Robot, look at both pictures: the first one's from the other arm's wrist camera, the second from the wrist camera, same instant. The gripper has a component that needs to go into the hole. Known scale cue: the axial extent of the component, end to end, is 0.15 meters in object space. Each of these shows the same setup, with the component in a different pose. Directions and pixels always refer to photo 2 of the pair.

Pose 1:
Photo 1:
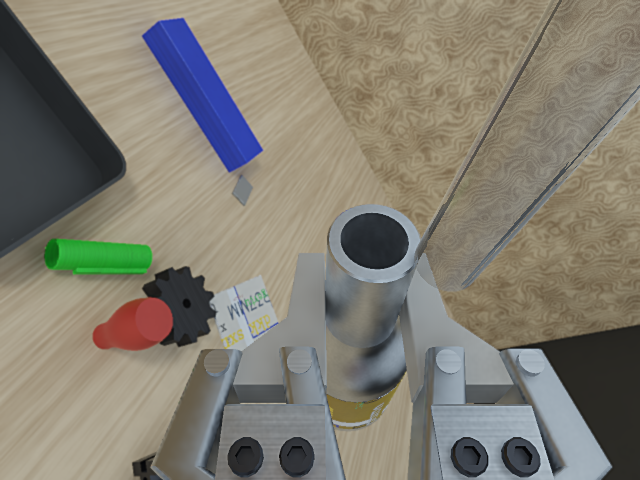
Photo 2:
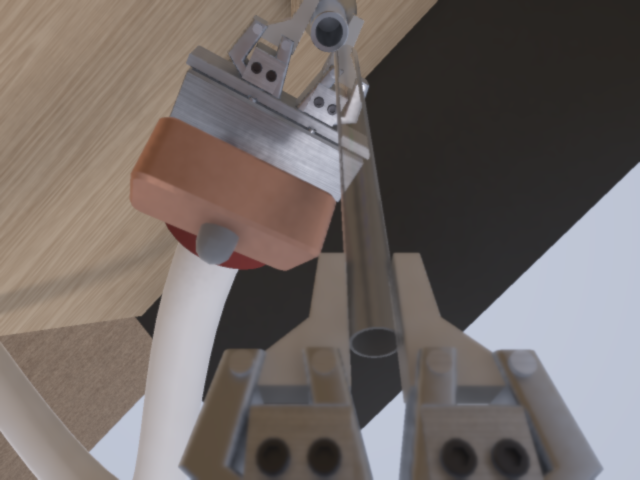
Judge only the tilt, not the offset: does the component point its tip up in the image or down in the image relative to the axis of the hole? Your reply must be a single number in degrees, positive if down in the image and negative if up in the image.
-6
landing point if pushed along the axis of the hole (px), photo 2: (345, 56)
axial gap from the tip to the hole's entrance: 1 mm

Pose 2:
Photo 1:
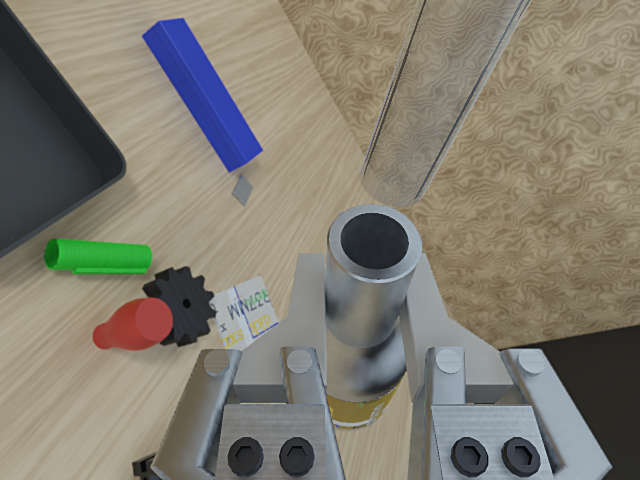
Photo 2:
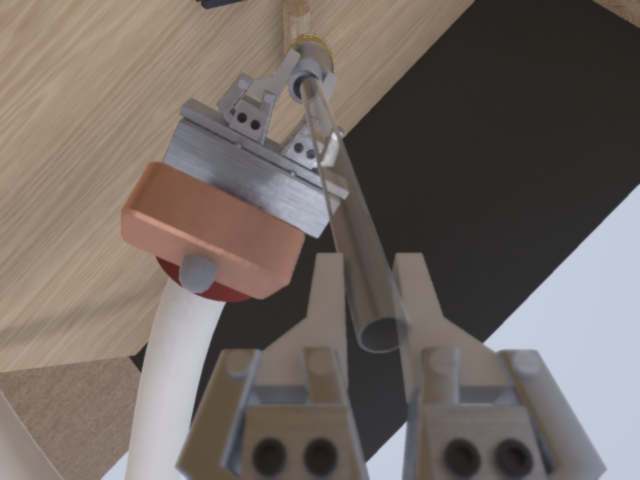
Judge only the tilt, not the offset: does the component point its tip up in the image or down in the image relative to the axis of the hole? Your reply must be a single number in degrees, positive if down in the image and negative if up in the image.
-5
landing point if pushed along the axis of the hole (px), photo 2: (311, 83)
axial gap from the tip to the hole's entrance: 12 mm
